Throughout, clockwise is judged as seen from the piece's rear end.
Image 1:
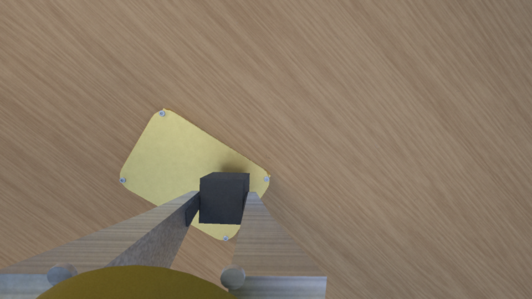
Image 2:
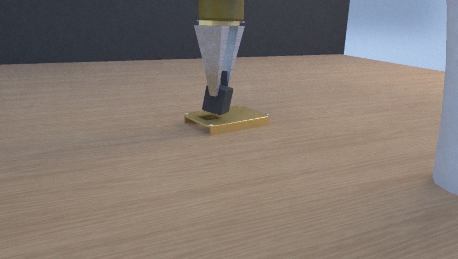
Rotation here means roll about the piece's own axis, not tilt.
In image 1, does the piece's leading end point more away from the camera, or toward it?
Away

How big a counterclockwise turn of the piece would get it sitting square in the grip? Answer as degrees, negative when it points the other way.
0.2
